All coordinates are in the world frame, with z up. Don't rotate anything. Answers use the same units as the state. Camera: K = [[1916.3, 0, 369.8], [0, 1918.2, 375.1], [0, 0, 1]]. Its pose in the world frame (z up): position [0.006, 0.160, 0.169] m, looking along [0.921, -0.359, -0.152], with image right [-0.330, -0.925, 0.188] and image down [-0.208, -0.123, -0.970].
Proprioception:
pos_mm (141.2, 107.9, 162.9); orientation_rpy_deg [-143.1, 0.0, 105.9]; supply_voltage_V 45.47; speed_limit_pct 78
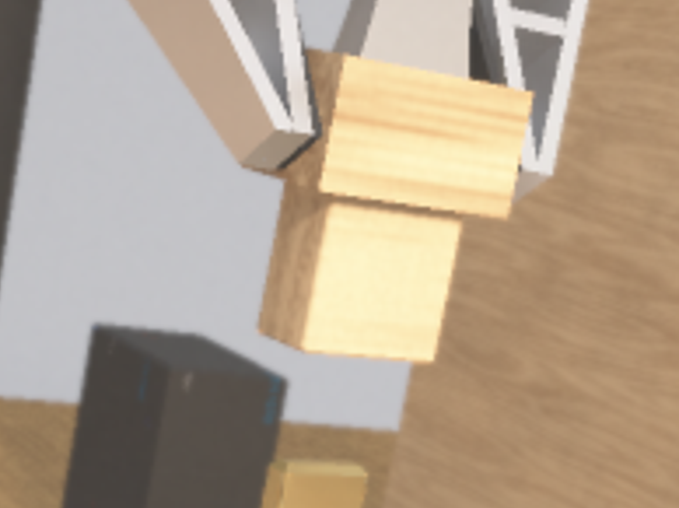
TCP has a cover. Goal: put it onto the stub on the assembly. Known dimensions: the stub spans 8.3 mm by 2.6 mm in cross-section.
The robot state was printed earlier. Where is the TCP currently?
(141.2, 107.9, 162.9)
